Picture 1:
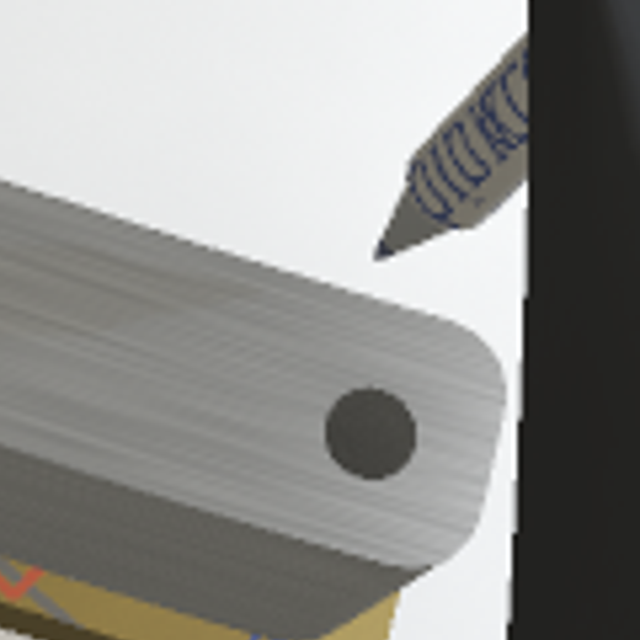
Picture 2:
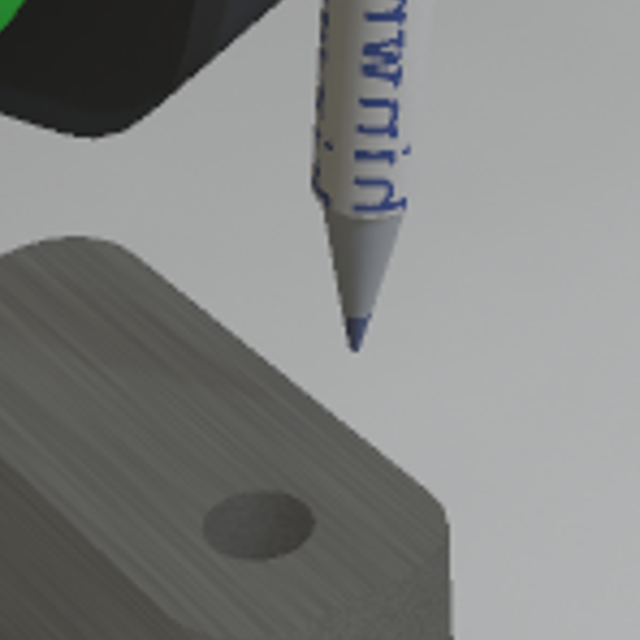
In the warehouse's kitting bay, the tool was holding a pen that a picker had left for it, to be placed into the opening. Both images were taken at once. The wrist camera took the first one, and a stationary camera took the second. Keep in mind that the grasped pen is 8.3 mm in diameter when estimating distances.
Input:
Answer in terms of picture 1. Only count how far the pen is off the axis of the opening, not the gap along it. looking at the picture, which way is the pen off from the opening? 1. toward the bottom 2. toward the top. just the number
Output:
2
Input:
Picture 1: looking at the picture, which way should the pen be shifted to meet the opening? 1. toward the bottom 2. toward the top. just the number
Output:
1
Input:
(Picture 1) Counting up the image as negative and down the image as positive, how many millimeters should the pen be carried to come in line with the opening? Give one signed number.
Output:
+14.1 mm
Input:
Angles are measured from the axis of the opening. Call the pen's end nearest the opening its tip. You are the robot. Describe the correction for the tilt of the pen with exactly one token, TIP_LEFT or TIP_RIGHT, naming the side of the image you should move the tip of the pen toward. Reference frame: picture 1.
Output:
TIP_RIGHT
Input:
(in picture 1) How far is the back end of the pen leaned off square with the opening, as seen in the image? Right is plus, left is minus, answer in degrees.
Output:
6°
